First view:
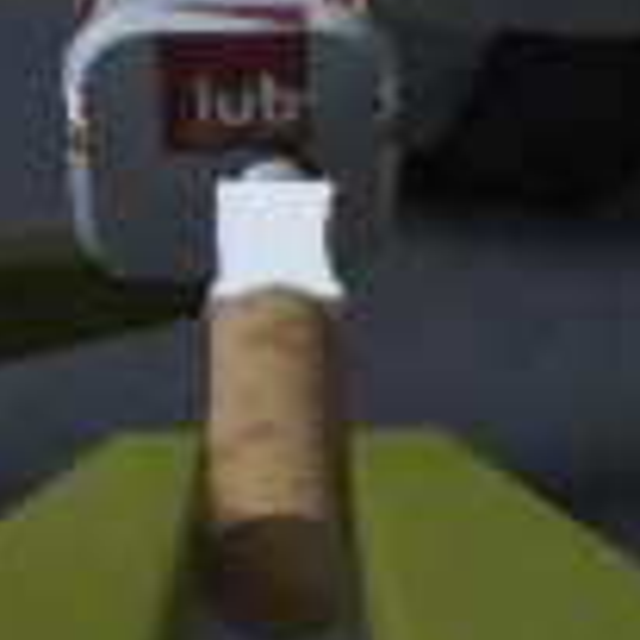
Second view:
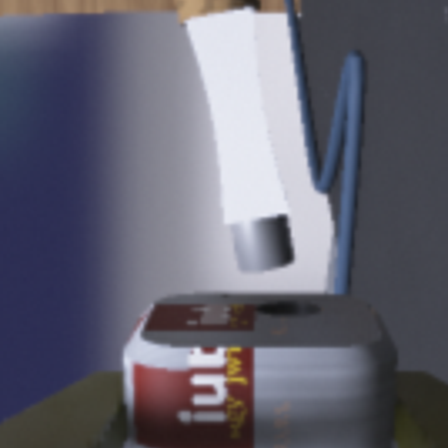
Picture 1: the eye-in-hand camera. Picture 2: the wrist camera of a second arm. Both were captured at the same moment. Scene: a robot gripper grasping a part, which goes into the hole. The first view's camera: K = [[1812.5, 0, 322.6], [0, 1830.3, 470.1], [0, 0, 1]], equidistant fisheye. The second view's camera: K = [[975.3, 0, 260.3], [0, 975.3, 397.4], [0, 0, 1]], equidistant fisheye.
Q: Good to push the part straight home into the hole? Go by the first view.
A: No. Swing the part's back end 10 deg away from the camera, pivoting on its tip. Shift the part 3 mm away from the camera. Then guide it straight in.
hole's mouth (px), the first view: (280, 188)
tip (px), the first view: (275, 195)
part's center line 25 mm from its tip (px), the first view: (276, 302)
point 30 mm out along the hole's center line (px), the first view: (284, 368)
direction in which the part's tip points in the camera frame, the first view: [-0.03, -0.50, 0.87]
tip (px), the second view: (267, 265)
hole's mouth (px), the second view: (288, 308)
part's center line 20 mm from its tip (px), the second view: (238, 112)
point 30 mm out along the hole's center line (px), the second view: (290, 76)
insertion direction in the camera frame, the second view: [0.00, 0.95, 0.31]
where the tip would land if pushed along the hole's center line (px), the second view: (267, 309)
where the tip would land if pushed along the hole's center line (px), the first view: (275, 164)
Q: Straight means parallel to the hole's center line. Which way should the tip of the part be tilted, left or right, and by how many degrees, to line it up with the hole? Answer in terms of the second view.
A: Left, 10 degrees
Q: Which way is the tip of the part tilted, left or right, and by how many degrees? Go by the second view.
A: Right, 10 degrees
